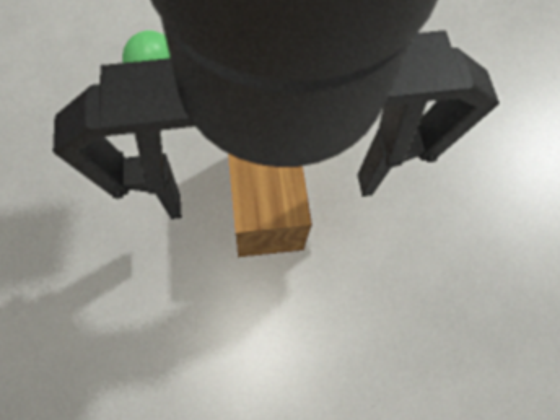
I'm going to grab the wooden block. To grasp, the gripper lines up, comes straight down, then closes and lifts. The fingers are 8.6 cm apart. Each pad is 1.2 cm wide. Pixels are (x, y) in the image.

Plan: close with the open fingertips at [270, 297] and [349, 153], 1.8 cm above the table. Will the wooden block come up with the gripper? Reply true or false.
false
